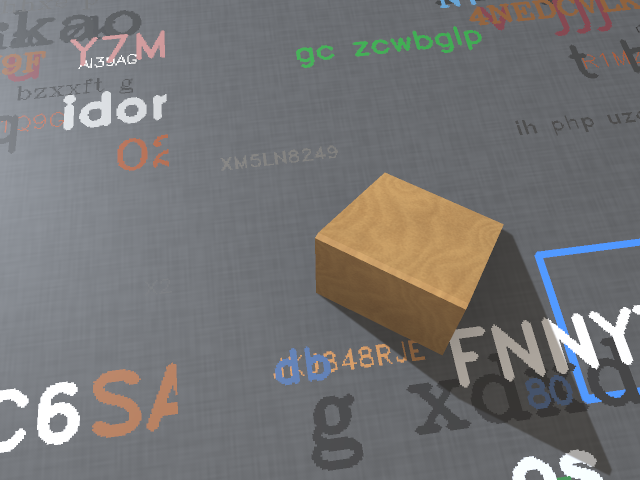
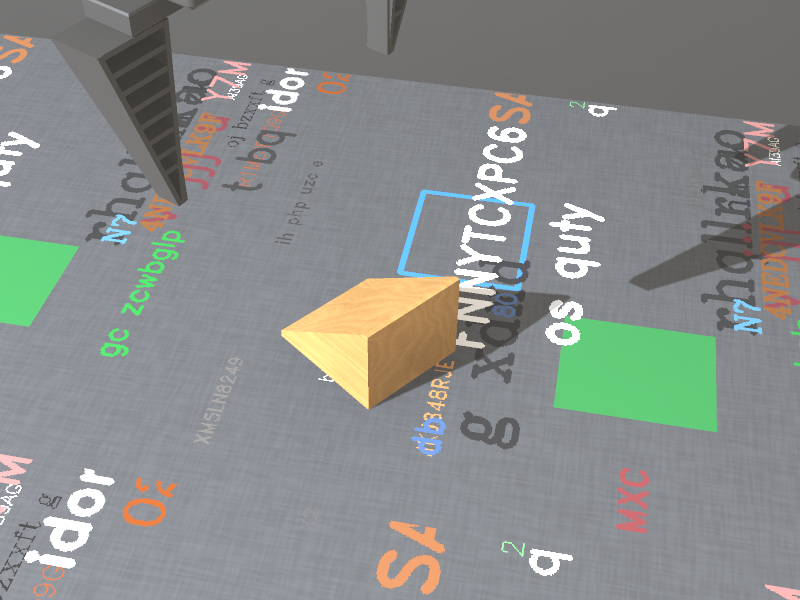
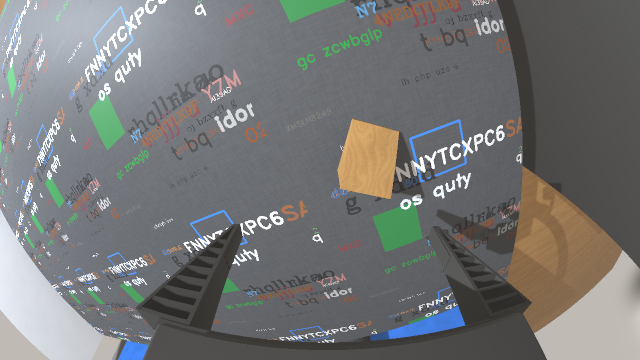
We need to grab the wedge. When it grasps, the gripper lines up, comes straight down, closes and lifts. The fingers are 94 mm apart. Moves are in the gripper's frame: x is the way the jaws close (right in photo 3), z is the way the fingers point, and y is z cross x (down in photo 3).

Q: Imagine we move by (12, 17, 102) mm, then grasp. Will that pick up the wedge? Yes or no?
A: Yes

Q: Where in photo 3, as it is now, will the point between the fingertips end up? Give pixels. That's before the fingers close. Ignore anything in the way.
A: (344, 174)

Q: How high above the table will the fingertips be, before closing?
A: 25 mm

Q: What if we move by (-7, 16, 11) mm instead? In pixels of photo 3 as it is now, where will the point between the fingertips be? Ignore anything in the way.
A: (323, 243)

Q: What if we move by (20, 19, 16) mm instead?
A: (369, 242)

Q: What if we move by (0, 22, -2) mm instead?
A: (336, 268)
